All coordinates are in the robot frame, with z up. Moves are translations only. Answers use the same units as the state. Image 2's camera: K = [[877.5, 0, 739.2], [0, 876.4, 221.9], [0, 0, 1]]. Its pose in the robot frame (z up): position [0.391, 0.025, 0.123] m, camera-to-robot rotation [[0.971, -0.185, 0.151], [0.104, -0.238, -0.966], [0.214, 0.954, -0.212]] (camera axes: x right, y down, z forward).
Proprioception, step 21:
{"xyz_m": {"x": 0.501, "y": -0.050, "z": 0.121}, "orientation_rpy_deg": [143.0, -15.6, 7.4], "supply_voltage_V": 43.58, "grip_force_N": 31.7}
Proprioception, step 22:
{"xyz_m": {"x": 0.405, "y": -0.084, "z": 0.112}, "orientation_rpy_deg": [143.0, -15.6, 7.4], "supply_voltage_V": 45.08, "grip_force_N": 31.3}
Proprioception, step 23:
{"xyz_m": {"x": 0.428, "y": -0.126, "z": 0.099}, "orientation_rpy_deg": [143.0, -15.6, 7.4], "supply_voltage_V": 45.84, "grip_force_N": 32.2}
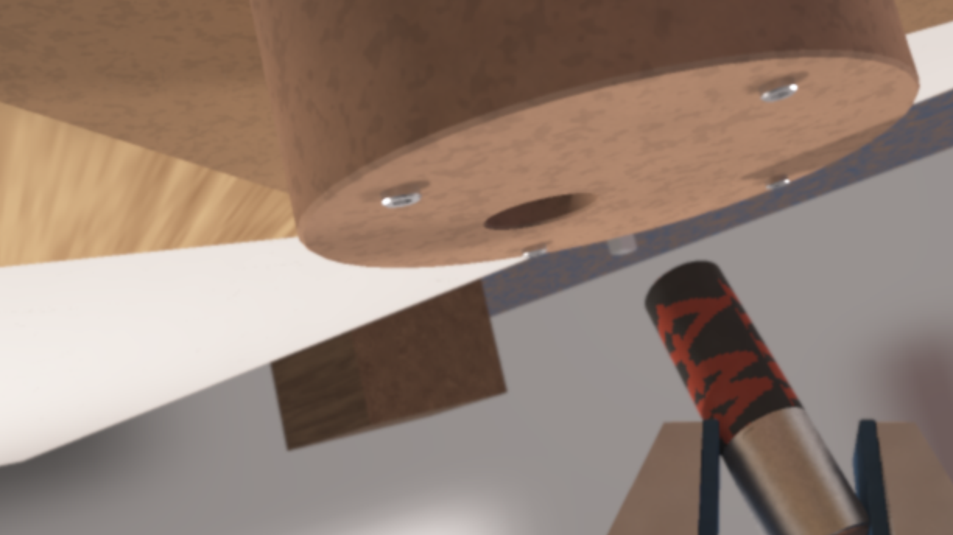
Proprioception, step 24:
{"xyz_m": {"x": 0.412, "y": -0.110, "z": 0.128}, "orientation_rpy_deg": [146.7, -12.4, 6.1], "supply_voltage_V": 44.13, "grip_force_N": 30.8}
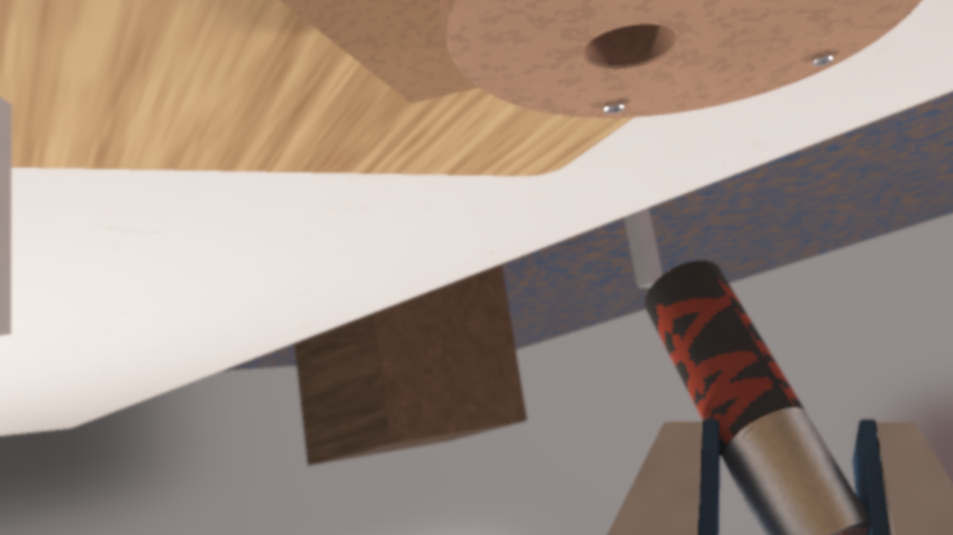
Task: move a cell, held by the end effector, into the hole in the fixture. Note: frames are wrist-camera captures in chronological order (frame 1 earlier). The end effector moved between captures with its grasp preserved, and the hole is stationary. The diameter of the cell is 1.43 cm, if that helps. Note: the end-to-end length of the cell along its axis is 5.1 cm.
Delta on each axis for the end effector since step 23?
{"x": -0.016, "y": 0.016, "z": 0.029}

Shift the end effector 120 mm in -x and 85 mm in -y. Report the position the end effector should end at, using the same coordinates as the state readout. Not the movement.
{"x": 0.292, "y": -0.195, "z": 0.128}

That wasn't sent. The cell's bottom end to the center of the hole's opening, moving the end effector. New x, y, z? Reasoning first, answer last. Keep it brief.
Now at {"x": 0.412, "y": -0.110, "z": 0.128}
Move by {"x": 0.000, "y": 0.003, "z": -0.043}
x: 0.412 + 0.000 = 0.412
y: -0.110 + 0.003 = -0.107
z: 0.128 - 0.043 = 0.085
Answer: {"x": 0.412, "y": -0.107, "z": 0.085}
